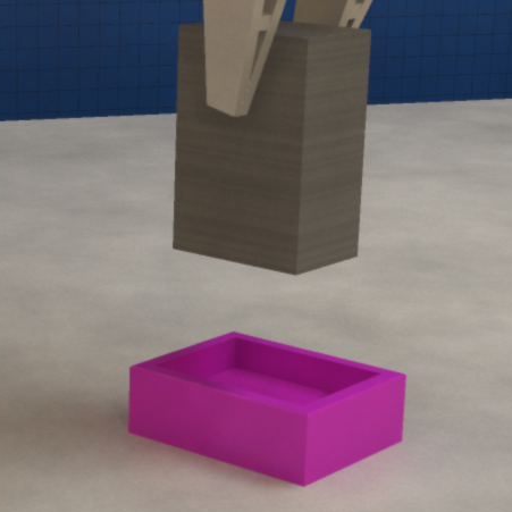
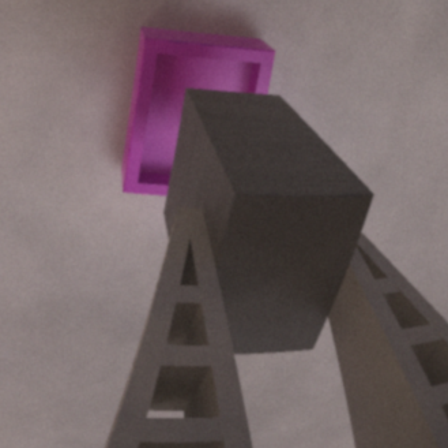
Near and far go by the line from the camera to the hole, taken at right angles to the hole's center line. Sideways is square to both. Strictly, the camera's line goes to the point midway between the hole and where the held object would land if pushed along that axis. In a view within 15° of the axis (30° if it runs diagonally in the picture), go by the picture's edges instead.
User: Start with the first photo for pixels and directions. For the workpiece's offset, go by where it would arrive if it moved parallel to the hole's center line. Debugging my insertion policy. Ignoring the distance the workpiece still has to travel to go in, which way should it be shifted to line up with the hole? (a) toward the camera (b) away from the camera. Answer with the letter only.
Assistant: a
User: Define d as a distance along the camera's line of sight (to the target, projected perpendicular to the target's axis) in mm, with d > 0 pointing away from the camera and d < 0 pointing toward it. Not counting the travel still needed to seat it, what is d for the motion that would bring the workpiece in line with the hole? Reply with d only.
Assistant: -2
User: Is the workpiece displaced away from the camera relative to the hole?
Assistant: Yes
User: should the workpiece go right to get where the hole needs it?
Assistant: yes
